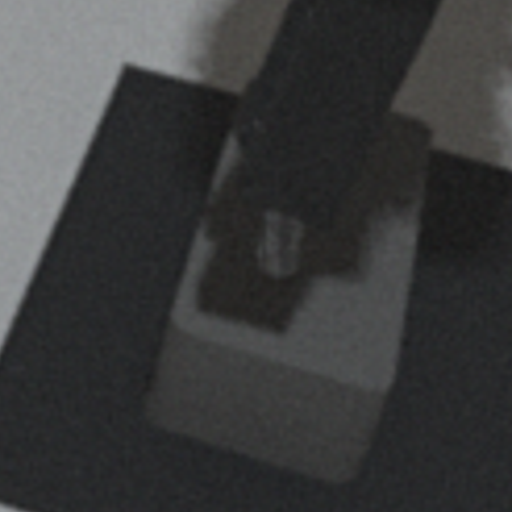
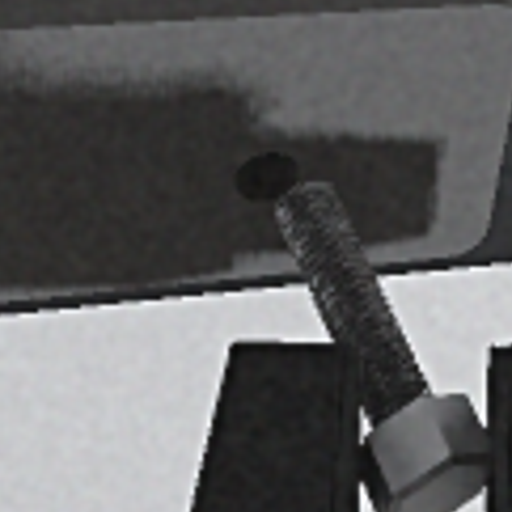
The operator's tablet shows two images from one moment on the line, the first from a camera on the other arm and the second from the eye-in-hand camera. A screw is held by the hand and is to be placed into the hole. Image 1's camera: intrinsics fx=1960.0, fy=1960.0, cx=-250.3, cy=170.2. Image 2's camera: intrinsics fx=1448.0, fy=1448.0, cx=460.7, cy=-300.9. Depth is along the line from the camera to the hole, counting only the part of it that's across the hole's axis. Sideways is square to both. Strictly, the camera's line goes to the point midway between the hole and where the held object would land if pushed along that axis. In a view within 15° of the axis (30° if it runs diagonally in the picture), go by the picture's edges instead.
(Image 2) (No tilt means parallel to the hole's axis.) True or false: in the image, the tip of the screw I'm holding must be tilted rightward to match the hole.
True
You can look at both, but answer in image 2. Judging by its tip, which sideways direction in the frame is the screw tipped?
Left
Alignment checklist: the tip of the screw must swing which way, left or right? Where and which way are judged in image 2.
right
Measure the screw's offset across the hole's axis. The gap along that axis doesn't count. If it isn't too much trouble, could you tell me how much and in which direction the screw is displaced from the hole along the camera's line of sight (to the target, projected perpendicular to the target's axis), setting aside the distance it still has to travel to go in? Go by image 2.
1.1 mm away from the camera
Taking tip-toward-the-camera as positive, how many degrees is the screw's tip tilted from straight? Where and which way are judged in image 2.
10 degrees
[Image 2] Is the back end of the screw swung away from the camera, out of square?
Yes
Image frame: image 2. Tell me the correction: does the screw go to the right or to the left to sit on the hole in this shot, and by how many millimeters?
To the left, 2.9 millimeters
